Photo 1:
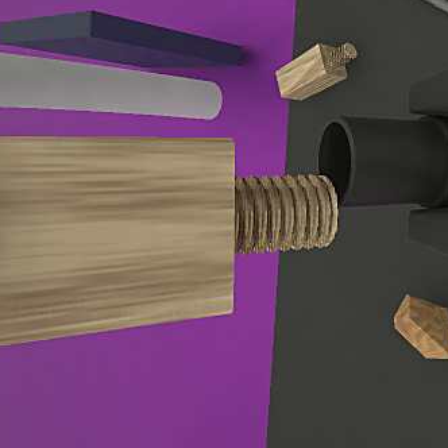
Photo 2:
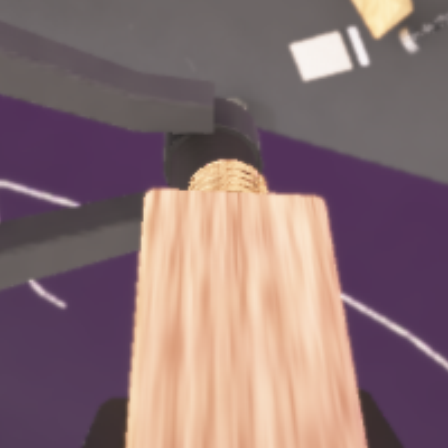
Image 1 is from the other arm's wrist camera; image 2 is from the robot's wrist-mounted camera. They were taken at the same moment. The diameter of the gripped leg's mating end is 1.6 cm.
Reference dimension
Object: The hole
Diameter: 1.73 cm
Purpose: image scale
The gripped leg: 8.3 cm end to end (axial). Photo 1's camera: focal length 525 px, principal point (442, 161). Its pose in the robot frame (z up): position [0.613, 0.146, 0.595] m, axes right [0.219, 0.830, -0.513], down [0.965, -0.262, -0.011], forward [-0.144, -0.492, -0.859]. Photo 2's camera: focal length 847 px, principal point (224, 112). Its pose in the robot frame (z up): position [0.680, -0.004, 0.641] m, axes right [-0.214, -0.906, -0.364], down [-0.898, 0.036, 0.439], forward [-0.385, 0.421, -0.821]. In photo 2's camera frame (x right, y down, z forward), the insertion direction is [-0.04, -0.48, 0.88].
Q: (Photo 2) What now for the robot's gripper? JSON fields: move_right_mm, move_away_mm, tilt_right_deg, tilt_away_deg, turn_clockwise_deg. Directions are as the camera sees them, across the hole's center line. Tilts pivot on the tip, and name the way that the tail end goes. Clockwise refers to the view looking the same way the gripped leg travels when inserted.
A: {"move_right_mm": -2.5, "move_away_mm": 10.4, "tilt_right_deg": 1, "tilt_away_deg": 0, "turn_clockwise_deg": 0}
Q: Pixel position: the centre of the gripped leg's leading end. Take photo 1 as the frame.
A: (324, 210)
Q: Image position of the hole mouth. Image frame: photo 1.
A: (333, 161)
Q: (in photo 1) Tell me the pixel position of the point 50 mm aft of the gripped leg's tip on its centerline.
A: (31, 227)
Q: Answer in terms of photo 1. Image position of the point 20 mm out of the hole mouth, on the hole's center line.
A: (237, 161)
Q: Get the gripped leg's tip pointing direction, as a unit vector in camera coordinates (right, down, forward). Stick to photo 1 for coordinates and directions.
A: [0.80, 0.00, 0.60]
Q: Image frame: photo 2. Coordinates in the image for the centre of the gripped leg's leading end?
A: (226, 191)
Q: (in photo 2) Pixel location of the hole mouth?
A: (217, 230)
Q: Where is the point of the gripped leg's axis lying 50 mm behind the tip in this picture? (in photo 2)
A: (234, 383)
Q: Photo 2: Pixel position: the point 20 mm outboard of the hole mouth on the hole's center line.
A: (221, 295)
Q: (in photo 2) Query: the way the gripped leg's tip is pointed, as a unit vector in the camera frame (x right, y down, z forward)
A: [-0.02, -0.47, 0.88]
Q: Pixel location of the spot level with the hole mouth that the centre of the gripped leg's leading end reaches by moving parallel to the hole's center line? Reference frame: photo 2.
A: (226, 187)
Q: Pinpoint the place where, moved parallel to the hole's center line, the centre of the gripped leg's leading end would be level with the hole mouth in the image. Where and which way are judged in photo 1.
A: (330, 210)
